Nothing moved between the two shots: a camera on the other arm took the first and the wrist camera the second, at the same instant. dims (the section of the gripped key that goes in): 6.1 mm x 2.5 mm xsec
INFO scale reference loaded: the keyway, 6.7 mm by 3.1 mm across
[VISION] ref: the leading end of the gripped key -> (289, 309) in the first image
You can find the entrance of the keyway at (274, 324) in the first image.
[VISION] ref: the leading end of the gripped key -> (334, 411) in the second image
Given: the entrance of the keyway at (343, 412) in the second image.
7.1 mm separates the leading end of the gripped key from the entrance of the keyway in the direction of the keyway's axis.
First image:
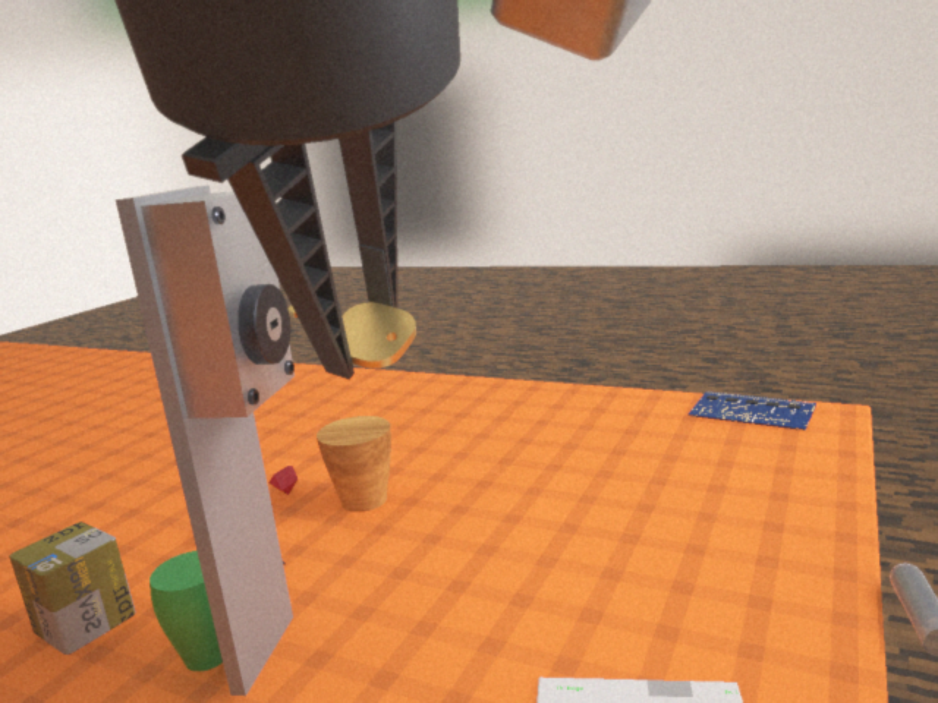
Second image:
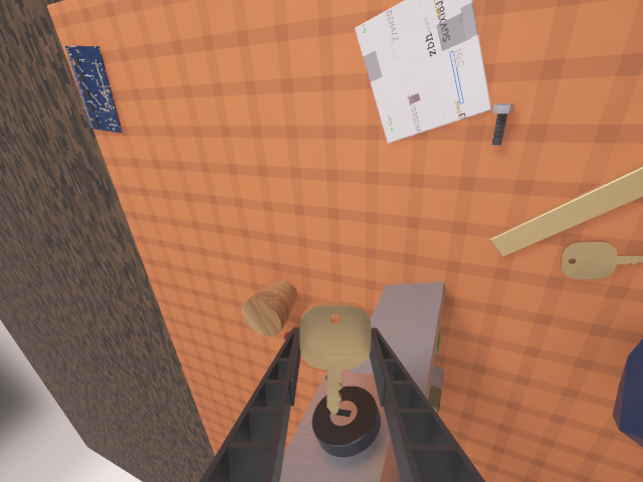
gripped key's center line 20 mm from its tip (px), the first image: (337, 323)
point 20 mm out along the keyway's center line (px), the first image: (326, 321)
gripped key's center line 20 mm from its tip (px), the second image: (335, 368)
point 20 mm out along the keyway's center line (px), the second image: (328, 378)
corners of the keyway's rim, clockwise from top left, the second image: (338, 408), (351, 410), (349, 417), (335, 414)
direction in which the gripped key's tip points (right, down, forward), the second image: [0.00, 0.97, 0.23]
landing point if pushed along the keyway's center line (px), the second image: (339, 423)
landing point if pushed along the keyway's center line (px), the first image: (271, 310)

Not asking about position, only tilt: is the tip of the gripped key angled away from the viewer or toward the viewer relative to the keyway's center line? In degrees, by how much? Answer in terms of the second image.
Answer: 1° toward

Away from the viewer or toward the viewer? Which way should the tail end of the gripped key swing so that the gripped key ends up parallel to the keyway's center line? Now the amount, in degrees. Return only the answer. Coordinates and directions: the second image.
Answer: 1° toward

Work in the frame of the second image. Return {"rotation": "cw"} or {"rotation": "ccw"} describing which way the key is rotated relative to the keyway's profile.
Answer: {"rotation": "ccw"}

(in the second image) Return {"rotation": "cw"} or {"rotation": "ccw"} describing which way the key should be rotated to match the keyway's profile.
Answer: {"rotation": "cw"}

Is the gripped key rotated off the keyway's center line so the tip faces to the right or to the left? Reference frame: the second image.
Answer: left

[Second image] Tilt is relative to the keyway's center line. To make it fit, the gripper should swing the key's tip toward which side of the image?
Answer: Right

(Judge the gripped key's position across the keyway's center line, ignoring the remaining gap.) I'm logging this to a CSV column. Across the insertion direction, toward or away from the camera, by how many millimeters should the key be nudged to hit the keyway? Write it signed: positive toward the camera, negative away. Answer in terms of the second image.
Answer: -4

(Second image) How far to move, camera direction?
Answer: 4 mm away from the camera.

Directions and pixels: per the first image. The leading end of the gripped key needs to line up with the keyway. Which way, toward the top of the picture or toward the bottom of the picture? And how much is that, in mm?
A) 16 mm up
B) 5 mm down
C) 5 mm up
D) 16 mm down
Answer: B

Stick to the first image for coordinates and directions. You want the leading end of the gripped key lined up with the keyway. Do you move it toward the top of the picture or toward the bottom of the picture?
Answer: down
